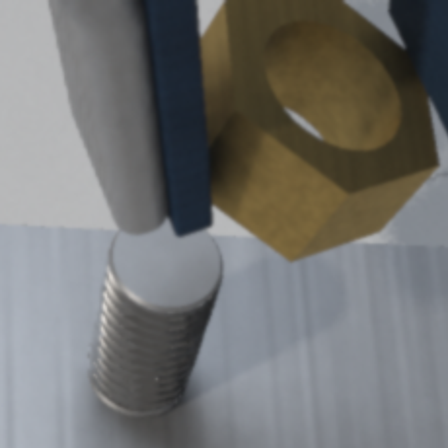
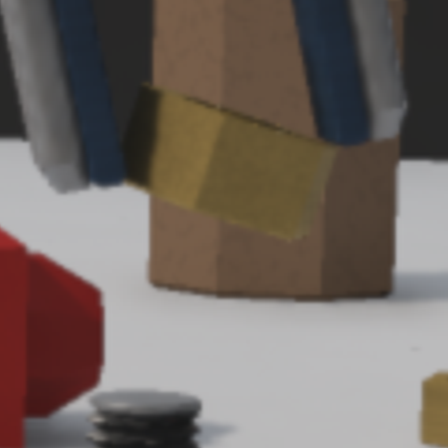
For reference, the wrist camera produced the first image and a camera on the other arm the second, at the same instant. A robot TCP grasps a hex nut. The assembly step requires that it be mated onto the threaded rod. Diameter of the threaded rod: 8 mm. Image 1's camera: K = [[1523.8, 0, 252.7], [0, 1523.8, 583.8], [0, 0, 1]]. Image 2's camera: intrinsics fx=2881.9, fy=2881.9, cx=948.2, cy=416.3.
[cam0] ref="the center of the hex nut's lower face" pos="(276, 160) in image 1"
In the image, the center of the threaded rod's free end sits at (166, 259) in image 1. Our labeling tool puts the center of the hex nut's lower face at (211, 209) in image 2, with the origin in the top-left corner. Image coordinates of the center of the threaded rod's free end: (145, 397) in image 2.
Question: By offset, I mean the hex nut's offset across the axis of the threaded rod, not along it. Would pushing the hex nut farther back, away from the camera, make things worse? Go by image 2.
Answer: No

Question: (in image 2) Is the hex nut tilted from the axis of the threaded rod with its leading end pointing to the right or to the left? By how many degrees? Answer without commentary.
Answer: 16.2 degrees left

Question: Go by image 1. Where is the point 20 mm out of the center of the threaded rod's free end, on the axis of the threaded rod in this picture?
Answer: (219, 58)

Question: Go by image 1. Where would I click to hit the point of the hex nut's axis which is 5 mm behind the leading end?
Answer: (317, 105)

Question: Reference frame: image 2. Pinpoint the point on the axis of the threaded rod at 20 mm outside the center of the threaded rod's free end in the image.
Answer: (152, 111)

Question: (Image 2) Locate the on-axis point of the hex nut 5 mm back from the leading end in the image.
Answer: (233, 141)

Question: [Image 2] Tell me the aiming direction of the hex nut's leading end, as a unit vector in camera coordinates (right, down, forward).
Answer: [-0.33, 0.94, 0.05]

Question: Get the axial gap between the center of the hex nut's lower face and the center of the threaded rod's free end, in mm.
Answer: 13.6

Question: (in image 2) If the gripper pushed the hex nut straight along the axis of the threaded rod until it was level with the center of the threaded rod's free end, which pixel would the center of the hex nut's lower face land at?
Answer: (205, 404)

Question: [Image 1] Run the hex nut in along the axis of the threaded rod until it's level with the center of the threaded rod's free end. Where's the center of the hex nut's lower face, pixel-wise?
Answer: (234, 283)

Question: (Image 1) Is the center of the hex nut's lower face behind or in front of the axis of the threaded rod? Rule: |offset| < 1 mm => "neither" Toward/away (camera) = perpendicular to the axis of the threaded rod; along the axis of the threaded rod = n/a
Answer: neither
